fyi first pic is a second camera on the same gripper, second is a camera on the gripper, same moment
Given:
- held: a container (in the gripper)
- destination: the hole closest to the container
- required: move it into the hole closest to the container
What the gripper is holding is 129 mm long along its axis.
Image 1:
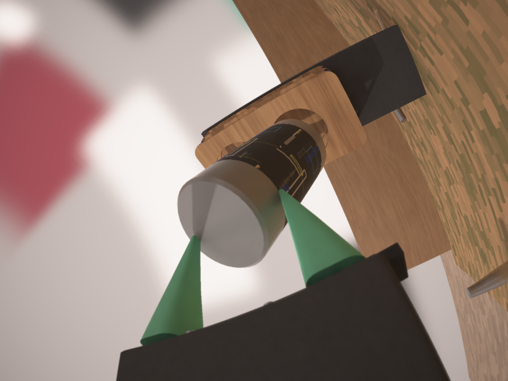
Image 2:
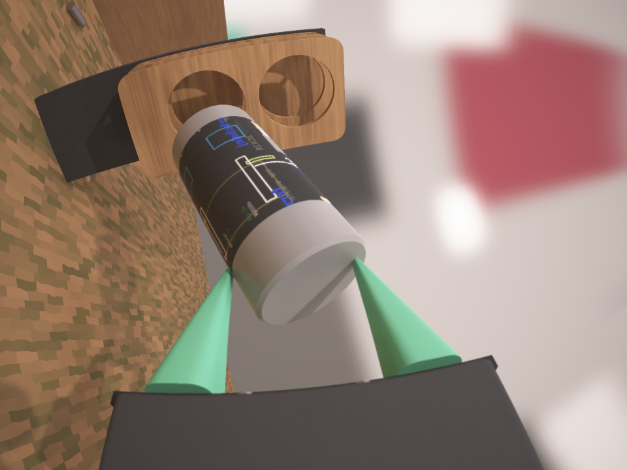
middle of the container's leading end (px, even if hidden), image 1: (294, 150)
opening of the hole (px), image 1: (299, 136)
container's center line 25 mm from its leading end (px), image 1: (284, 160)
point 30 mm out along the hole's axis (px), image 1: (301, 147)
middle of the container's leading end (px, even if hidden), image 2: (214, 144)
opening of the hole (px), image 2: (206, 109)
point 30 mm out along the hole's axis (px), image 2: (206, 120)
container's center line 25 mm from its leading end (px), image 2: (227, 163)
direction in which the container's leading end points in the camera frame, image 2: [-0.55, -0.67, 0.50]
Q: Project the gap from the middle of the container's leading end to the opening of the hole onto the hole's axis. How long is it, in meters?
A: Can't tell exactly at this size: about 0.045 to 0.075 m. A closer look would settle it.
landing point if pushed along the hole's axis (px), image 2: (213, 119)
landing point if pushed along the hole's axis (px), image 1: (292, 131)
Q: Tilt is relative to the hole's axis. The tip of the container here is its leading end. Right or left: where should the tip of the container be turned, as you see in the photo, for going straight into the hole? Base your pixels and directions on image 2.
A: right
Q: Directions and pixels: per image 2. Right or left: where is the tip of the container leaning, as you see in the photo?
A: left
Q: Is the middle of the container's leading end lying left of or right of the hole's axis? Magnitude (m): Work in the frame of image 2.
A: 0.005 m right
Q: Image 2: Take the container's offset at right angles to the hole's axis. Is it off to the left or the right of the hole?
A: right
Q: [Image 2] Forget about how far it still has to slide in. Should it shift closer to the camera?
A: Yes
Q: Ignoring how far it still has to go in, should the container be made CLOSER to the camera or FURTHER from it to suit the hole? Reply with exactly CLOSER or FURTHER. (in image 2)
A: CLOSER
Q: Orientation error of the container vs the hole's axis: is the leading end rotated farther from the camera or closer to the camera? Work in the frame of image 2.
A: closer
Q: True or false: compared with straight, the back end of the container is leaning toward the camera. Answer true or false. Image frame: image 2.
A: false
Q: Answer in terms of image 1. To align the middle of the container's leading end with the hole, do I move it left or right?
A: right
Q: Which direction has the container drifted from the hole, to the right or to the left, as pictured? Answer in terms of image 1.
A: It has drifted to the left.
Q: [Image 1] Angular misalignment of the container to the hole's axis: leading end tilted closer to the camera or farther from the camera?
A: farther
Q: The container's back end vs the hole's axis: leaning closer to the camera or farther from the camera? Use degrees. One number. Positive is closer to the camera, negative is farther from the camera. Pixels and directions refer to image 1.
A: +5
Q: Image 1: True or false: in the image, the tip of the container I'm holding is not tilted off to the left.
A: True
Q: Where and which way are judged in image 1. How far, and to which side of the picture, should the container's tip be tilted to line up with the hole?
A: 21° to the left
